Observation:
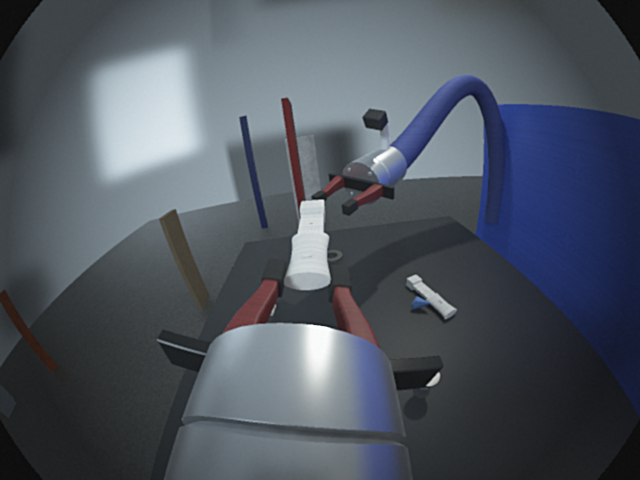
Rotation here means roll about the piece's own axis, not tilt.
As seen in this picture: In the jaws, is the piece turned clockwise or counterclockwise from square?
Counterclockwise
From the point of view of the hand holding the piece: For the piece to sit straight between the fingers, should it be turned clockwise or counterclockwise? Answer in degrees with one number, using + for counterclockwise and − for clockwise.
-11
